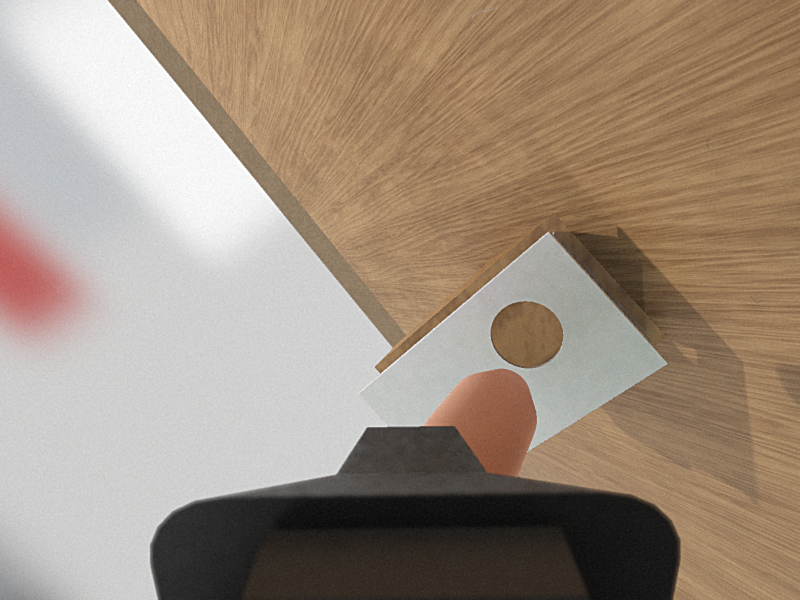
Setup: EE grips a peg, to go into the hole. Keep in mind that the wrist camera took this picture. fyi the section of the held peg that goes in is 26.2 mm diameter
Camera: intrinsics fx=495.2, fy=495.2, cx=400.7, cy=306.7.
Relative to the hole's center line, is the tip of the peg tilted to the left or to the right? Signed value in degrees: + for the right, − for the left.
6
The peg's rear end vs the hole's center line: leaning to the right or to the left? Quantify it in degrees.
Left, 6°
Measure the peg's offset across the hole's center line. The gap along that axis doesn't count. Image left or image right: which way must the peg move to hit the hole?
Image right
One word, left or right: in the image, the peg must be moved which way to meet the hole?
right
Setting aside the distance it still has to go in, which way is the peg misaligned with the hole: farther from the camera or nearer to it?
Farther
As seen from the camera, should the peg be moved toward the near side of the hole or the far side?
near
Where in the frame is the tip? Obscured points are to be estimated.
(504, 393)
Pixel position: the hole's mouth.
(526, 335)
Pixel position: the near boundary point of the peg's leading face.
(510, 370)
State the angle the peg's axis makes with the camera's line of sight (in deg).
27°
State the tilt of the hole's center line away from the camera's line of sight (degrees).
20°
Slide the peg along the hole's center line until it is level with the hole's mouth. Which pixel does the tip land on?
(515, 355)
